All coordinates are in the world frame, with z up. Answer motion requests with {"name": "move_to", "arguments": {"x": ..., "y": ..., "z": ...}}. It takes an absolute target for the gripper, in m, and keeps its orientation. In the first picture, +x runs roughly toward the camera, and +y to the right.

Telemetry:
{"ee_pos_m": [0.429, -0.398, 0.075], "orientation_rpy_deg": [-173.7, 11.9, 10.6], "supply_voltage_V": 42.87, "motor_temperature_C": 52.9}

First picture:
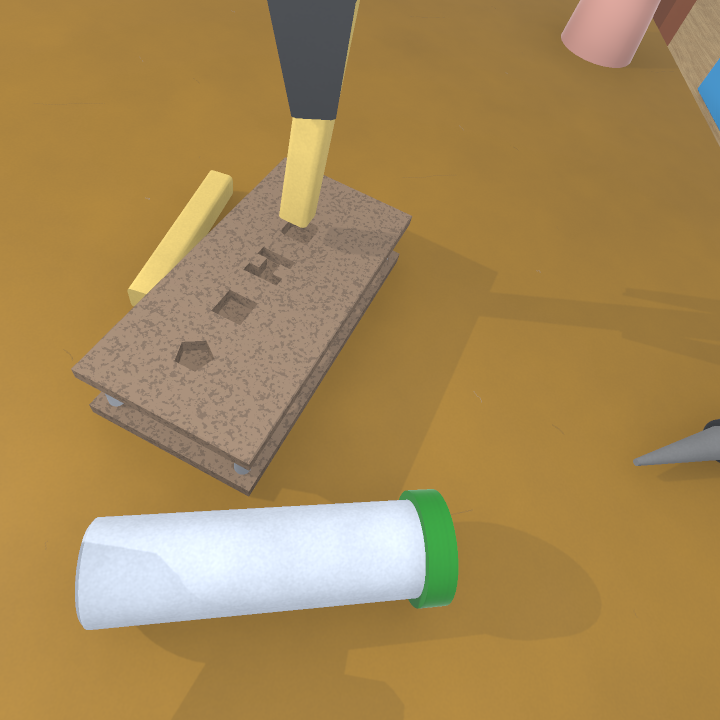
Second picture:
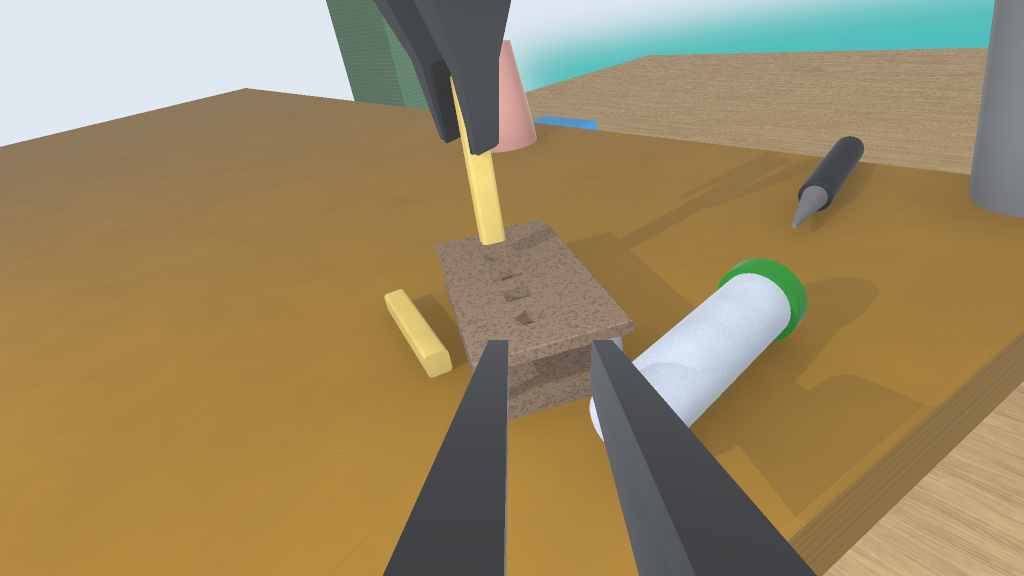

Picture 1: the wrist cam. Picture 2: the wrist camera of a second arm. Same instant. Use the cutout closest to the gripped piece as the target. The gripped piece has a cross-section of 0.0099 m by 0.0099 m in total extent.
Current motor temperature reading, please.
52.9 C

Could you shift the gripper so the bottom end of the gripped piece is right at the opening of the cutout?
{"name": "move_to", "arguments": {"x": 0.426, "y": -0.397, "z": 0.066}}

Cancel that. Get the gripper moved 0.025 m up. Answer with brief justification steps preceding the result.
Now at [0.429, -0.398, 0.075]
Move by [0.000, 0.000, 0.025]
x: 0.429 + 0.000 = 0.429
y: -0.398 + 0.000 = -0.398
z: 0.075 + 0.025 = 0.100
=> {"name": "move_to", "arguments": {"x": 0.429, "y": -0.398, "z": 0.100}}
